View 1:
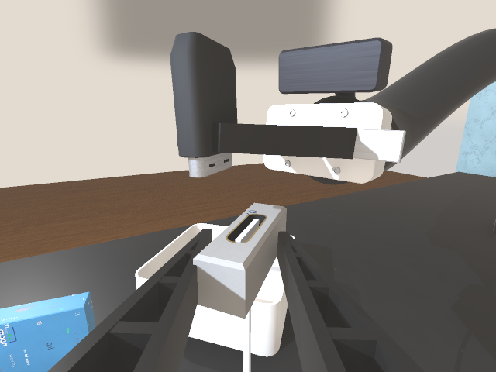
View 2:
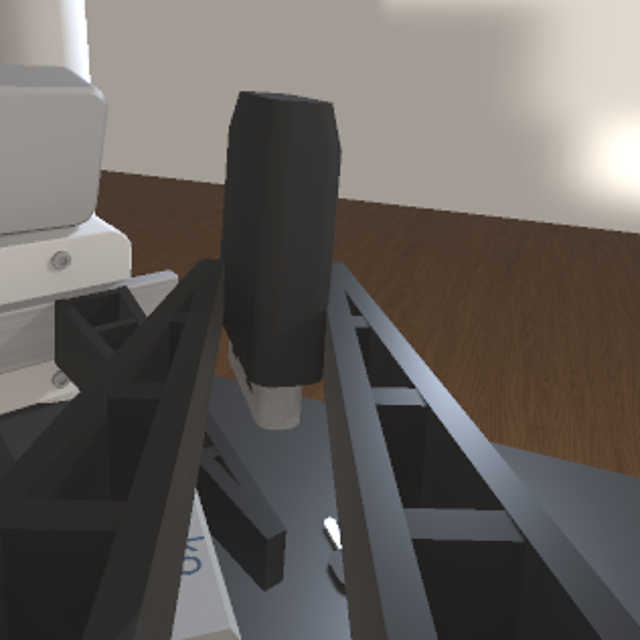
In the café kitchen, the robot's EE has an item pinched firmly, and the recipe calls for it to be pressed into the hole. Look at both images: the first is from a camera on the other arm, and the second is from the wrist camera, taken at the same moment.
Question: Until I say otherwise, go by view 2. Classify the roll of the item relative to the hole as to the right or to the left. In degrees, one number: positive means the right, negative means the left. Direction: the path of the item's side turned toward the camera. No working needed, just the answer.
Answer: -3

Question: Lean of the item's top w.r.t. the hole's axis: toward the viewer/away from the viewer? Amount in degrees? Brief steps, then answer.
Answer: If it were straight, the item would be seen about 63° from end-on
It's seen about 63° from end-on
Its top leans 63 - 63 = 0°
Final answer: 0°

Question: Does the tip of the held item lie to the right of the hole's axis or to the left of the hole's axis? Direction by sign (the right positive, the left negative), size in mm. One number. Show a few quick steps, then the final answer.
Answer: Lower end at (260, 387), hole at (149, 500)
Gap along the axis ≈ 18.0 mm
Pushed straight in, it lands at (256, 500)
Its miss has a component of 107.4 px to the right
Scale that way ≈ 6.66 px/mm
Offset = 107.4 / 6.66 = 16.1 mm
Final answer: +16.1

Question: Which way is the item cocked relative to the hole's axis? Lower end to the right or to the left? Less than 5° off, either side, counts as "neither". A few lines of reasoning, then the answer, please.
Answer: Lower end at (260, 387)
30 mm back along its center line: (275, 189)
If it were straight, that would be at (267, 189)
The difference has a component of 7.4 px to the right
At about 6.94 px/mm, that's 7.4 / 6.94 = 1.1 mm
Its top leans asin(1.1 / 30) = 2° that way, so its lower end points to the left
Final answer: neither

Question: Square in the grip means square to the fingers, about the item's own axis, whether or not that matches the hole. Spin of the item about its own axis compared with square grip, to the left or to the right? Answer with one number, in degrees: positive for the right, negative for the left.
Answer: +15
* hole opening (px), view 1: (248, 226)
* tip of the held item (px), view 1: (212, 171)
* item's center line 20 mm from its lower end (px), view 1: (209, 115)
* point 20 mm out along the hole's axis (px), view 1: (248, 171)
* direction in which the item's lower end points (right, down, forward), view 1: [0.03, 0.97, 0.23]
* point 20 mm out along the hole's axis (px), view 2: (151, 373)
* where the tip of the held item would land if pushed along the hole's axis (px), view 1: (214, 216)

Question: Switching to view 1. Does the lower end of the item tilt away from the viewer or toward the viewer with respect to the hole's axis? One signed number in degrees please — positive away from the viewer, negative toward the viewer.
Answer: -1
